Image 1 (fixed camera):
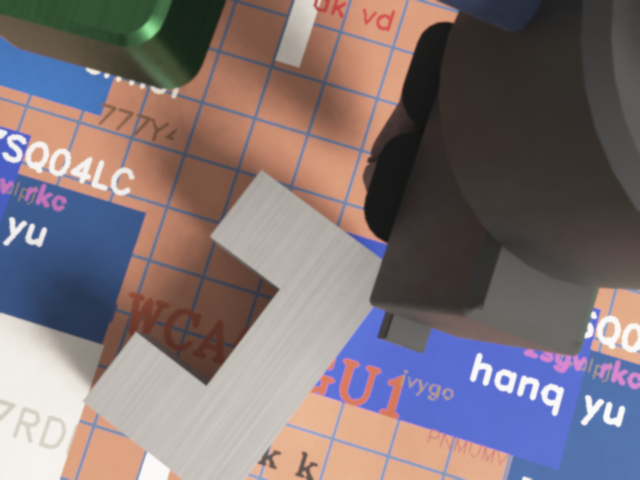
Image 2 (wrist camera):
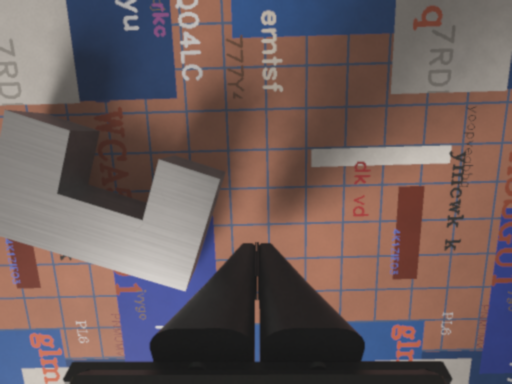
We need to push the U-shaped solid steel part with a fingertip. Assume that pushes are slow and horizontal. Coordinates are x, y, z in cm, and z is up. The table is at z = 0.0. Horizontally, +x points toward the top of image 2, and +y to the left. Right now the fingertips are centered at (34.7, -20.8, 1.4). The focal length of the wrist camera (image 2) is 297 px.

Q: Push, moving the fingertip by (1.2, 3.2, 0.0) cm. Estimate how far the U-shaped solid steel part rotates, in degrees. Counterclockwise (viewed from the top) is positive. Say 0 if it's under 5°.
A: 0

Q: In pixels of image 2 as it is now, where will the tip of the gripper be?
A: (189, 229)

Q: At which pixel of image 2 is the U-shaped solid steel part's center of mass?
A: (111, 206)

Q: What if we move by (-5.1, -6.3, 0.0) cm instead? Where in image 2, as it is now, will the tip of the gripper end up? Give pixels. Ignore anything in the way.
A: (380, 347)

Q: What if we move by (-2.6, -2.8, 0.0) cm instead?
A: (313, 304)
